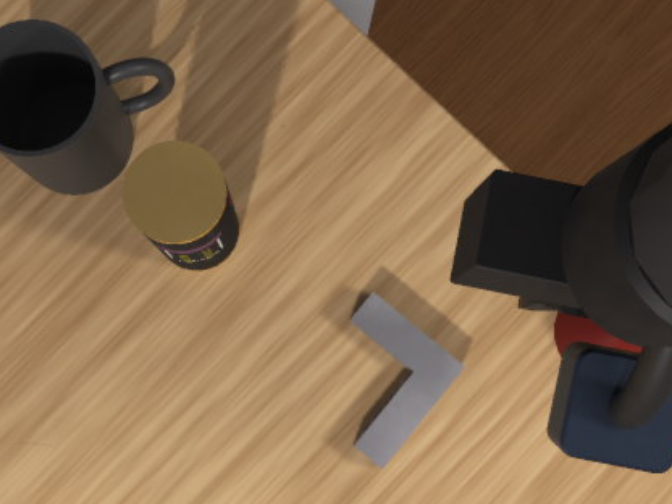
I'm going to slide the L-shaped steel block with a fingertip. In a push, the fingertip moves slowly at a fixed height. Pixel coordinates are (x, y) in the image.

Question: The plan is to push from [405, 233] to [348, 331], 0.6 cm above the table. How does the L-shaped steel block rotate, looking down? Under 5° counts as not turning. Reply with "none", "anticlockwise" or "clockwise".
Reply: anticlockwise
